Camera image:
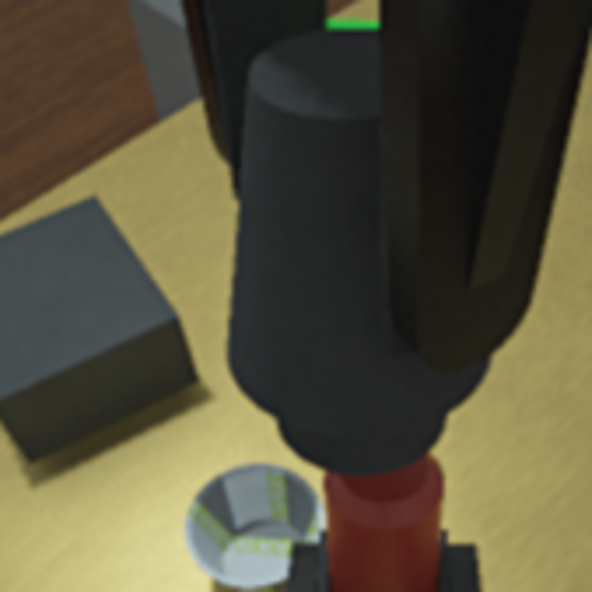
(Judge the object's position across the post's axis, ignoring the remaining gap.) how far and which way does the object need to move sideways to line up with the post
2.4 mm right

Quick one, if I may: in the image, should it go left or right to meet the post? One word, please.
right

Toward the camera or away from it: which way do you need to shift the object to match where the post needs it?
Toward

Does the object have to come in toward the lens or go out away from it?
in
